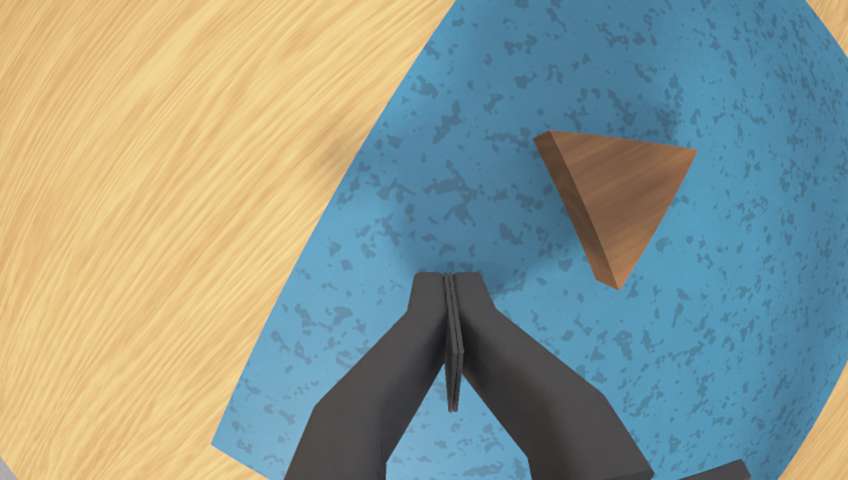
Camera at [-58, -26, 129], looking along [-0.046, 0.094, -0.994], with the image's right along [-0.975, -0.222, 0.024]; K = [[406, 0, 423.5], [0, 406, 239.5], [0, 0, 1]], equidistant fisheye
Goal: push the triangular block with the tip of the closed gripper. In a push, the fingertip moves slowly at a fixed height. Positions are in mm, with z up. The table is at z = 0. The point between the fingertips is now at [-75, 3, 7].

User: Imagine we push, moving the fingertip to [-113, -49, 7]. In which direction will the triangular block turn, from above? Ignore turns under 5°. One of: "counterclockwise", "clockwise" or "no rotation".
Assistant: clockwise

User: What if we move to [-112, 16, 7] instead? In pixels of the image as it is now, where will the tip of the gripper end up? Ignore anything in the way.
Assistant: [544, 360]

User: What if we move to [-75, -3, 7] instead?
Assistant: [451, 284]
